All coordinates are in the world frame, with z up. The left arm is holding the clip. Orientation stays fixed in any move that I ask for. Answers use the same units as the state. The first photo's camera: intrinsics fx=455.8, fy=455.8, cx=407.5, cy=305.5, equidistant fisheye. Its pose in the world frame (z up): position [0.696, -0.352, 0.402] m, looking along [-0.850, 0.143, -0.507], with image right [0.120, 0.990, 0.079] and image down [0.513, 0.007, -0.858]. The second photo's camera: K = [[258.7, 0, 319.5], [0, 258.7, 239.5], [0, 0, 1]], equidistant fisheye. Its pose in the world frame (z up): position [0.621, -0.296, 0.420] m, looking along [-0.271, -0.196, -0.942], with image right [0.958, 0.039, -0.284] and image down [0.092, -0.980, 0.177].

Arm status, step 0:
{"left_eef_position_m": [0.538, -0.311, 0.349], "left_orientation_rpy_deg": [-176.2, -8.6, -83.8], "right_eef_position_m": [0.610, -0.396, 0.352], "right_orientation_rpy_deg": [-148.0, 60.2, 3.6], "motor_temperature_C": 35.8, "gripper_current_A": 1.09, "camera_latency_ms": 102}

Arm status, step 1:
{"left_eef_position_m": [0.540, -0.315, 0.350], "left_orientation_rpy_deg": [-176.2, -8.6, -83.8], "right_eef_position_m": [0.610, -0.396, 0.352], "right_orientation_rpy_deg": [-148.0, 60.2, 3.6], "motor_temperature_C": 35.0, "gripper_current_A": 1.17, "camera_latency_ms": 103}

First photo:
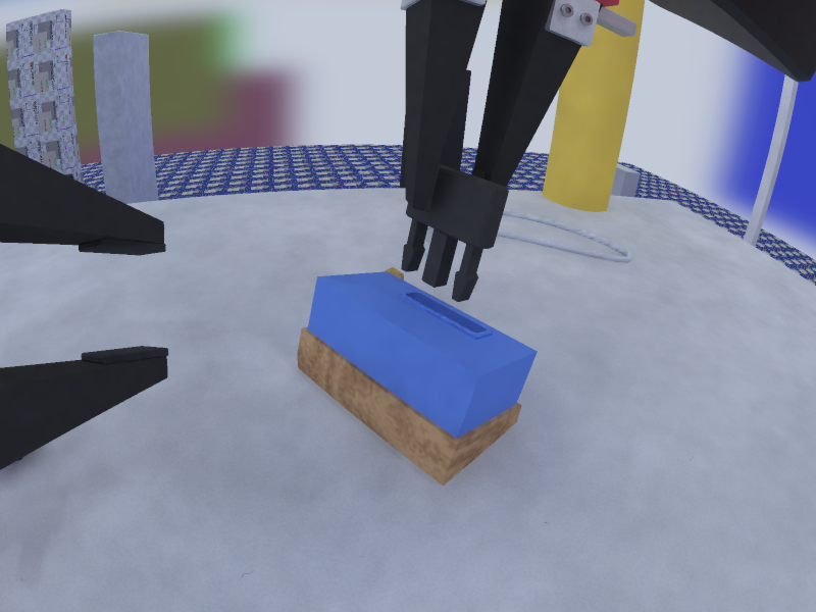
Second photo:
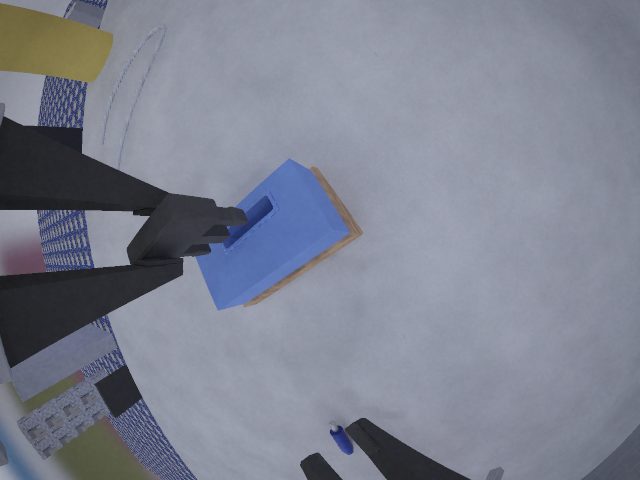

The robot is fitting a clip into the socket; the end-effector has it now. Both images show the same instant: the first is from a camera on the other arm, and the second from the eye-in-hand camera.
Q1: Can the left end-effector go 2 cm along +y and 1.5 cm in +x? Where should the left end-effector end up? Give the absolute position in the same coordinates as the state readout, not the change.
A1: [0.555, -0.295, 0.350]

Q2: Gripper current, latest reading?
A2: 1.17 A

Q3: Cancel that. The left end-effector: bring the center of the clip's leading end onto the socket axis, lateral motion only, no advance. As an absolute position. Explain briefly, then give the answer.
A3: Now at [0.540, -0.315, 0.350]
Move by [0.006, 0.006, 0.000]
x: 0.540 + 0.006 = 0.546
y: -0.315 + 0.006 = -0.309
z: 0.350 + 0.000 = 0.350
Answer: [0.546, -0.309, 0.350]
